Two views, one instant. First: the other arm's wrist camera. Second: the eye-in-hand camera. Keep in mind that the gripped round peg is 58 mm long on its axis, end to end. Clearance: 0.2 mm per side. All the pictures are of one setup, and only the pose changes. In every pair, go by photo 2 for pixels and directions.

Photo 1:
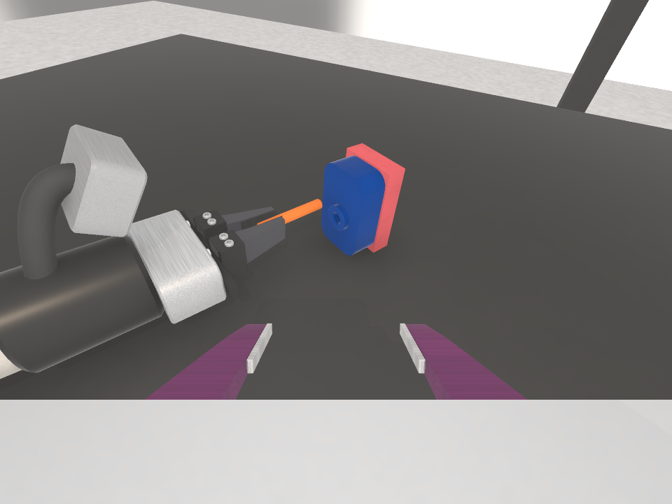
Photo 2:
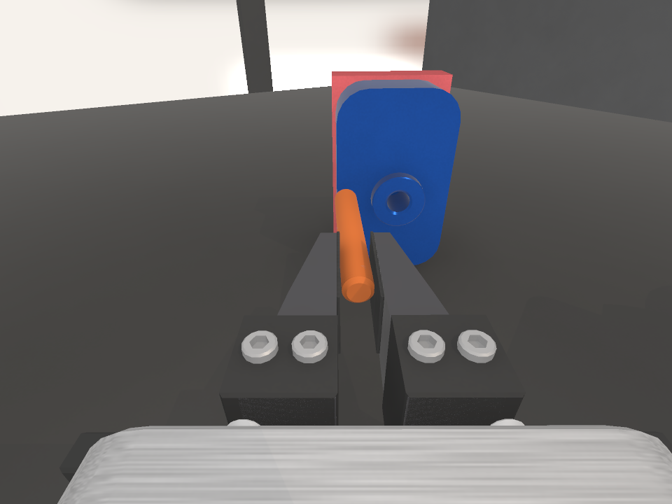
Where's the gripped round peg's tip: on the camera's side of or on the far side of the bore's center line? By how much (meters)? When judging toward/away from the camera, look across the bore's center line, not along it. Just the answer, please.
camera's side, 0.0076 m

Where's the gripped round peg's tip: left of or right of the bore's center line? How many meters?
left, 0.0197 m

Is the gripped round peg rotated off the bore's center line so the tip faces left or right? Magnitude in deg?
left, 1.3°
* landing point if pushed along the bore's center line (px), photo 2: (345, 197)
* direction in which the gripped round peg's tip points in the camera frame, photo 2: [-0.03, -0.54, 0.84]

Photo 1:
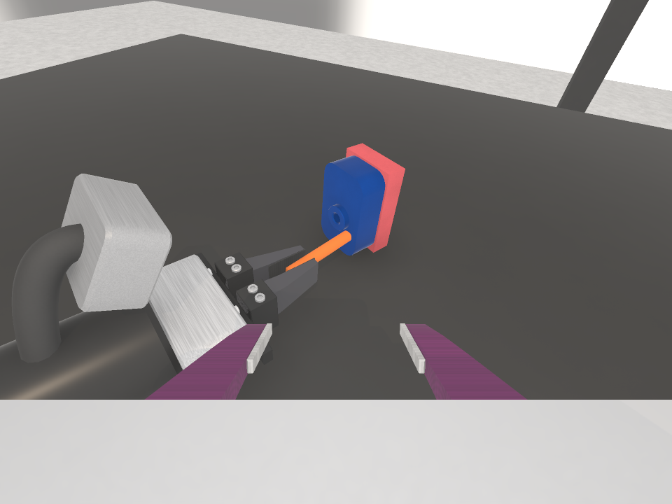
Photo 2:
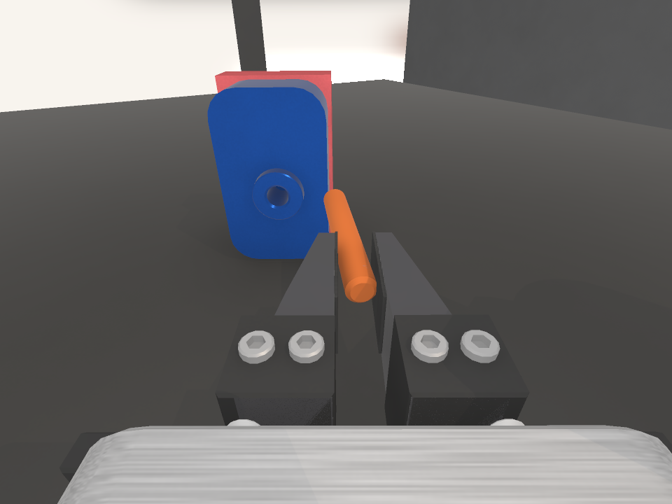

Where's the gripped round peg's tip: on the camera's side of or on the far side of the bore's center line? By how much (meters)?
camera's side, 0.0080 m

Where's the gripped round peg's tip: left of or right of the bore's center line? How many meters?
right, 0.0222 m

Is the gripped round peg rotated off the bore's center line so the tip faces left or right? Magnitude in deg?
left, 7.3°
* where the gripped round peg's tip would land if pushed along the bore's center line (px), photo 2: (334, 190)
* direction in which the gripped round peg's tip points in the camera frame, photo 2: [-0.13, -0.53, 0.84]

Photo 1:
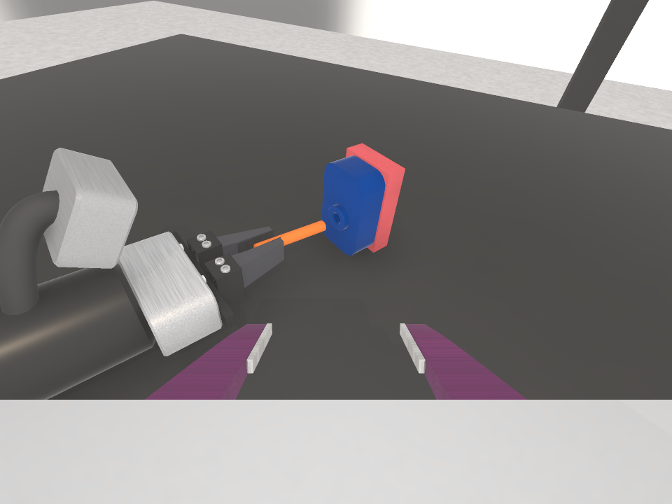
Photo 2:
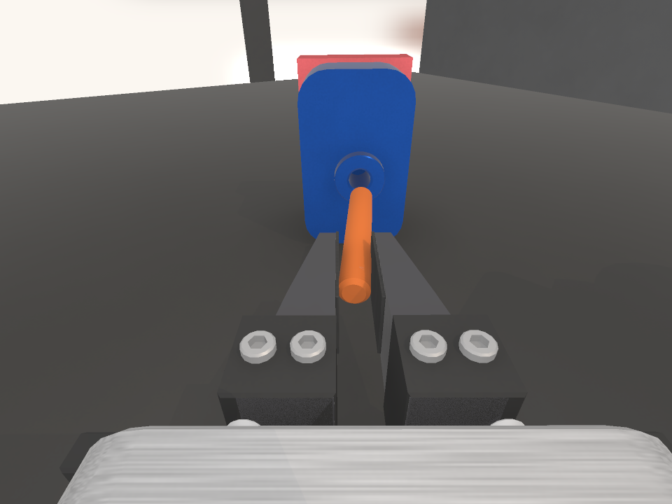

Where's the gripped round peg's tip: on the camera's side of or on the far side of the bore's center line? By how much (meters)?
far side, 0.0015 m

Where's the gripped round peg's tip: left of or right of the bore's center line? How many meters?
left, 0.0003 m

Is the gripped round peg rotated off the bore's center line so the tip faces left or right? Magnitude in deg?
right, 5.0°
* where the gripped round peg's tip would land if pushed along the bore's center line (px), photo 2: (359, 183)
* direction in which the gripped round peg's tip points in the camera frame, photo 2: [0.09, -0.55, 0.83]

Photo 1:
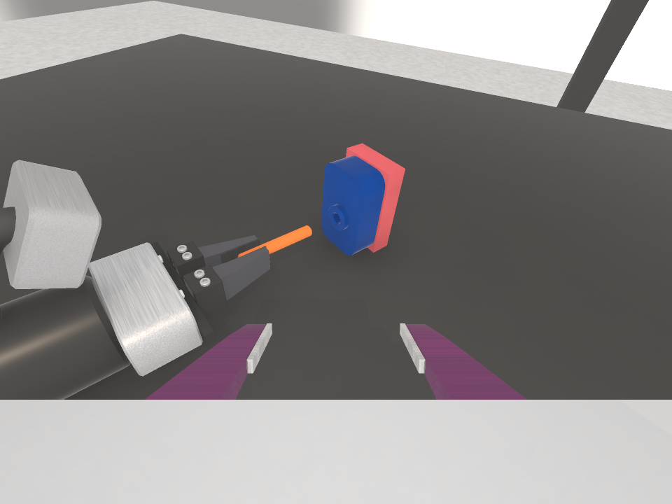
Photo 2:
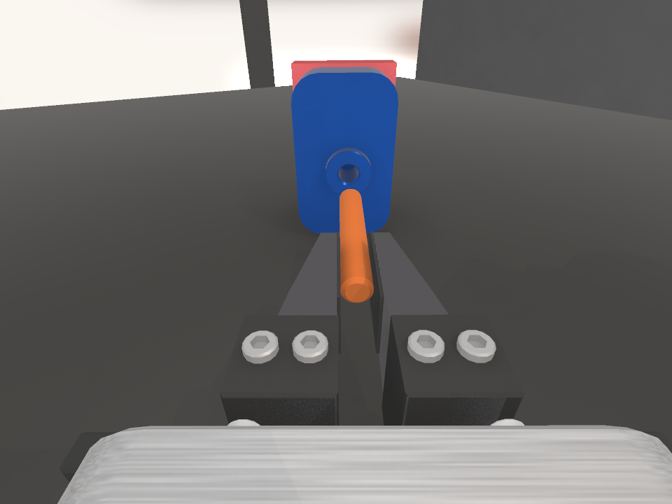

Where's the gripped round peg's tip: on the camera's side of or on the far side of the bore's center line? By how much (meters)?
0.0000 m

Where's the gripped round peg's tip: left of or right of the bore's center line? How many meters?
0.0000 m

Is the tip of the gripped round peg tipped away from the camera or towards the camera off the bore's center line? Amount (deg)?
0.0°

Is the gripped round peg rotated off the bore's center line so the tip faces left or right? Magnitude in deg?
0.0°
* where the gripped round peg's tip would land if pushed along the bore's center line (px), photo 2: (348, 174)
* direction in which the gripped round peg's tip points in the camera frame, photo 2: [0.00, -0.54, 0.84]

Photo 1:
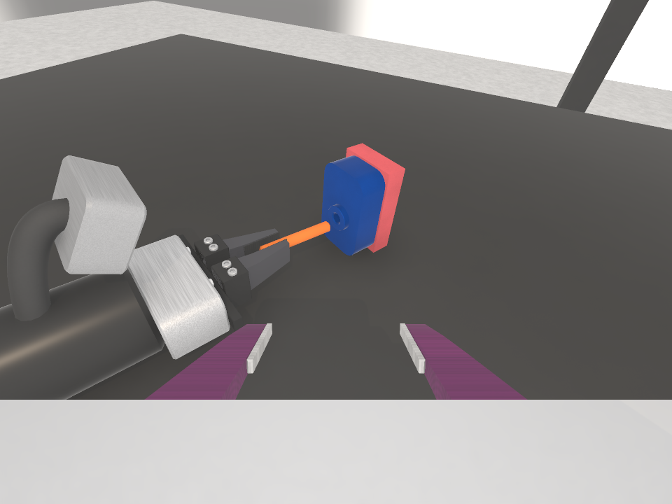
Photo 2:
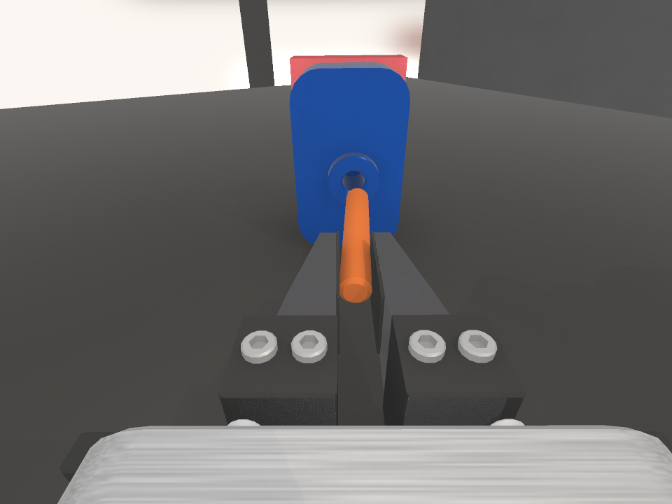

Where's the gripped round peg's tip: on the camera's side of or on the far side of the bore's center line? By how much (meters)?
far side, 0.0030 m

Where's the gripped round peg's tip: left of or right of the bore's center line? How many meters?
right, 0.0007 m

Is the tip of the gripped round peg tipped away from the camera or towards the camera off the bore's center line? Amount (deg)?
0.0°

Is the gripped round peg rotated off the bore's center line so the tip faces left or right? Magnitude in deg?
right, 3.2°
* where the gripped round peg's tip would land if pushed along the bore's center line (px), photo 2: (356, 188)
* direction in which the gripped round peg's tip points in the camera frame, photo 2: [0.06, -0.54, 0.84]

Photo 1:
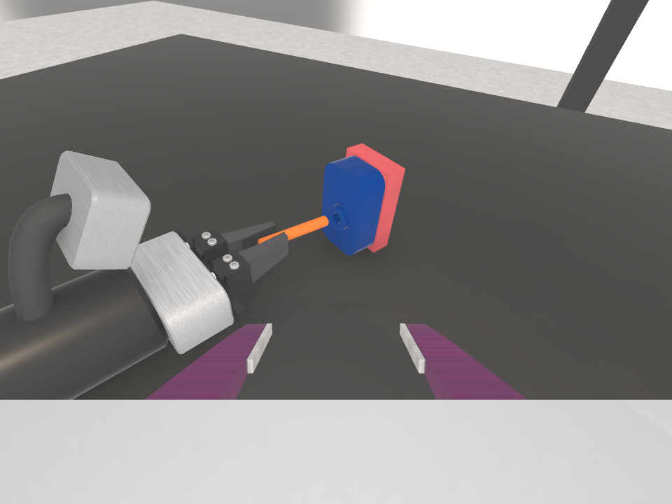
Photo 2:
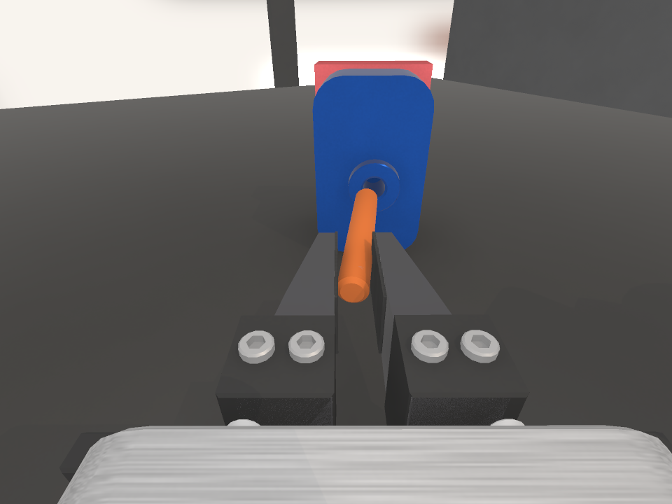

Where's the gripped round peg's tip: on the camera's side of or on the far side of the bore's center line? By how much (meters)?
far side, 0.0004 m

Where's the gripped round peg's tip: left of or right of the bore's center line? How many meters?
left, 0.0031 m

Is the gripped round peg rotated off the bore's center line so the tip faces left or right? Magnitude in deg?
right, 3.9°
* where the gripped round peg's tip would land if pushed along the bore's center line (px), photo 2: (366, 190)
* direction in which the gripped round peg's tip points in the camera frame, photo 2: [0.13, -0.54, 0.83]
